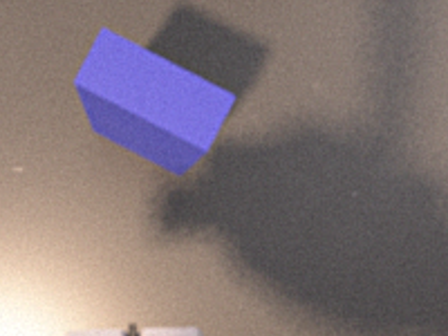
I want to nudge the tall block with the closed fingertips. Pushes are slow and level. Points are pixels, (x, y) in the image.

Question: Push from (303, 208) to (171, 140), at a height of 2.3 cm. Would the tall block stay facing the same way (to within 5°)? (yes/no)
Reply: yes
